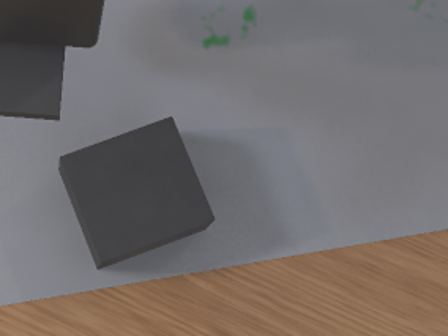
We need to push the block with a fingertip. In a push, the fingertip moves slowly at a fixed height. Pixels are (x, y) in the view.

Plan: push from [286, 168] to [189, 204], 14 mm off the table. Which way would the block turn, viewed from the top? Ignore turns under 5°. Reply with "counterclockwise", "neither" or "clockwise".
clockwise

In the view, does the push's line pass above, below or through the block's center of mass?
Below it

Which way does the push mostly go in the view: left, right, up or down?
left
